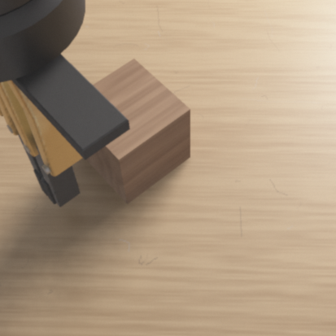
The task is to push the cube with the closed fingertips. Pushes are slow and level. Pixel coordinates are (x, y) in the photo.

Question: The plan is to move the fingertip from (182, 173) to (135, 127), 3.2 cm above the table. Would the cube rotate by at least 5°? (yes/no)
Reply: no
